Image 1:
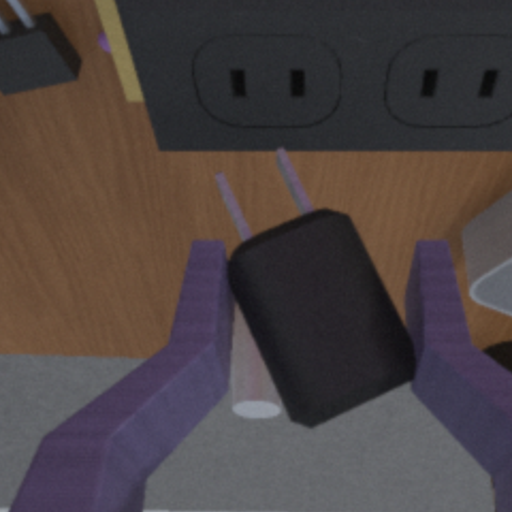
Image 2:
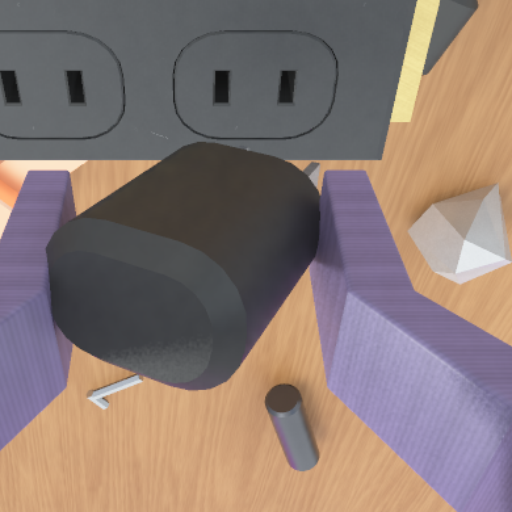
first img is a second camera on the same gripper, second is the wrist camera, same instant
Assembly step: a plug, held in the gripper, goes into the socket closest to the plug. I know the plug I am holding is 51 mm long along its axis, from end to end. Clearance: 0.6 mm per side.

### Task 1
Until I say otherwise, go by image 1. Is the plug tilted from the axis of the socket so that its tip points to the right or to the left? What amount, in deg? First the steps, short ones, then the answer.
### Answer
Tip at (249, 166)
50 mm back along its center line: (360, 399)
If it were straight, that would be at (231, 406)
The difference has a component of 134.8 px to the right
At about 5.84 px/mm, that's 134.8 / 5.84 = 23.1 mm
Its rear end leans asin(23.1 / 50) = 28° that way, so its tip points to the left
So: left, 28°
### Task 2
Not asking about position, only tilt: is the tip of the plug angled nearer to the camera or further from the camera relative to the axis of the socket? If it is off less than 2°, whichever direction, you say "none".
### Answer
nearer
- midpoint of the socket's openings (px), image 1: (267, 84)
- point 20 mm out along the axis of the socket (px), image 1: (263, 153)
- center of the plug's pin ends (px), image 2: (278, 170)
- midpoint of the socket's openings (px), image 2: (254, 88)
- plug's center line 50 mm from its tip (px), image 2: (130, 312)
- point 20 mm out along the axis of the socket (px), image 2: (261, 154)
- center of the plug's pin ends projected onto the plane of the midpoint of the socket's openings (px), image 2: (268, 90)
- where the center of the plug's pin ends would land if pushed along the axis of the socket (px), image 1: (255, 82)
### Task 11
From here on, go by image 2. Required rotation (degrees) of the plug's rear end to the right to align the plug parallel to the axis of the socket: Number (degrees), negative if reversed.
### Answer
22
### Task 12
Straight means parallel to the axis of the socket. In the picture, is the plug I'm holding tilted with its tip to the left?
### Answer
No
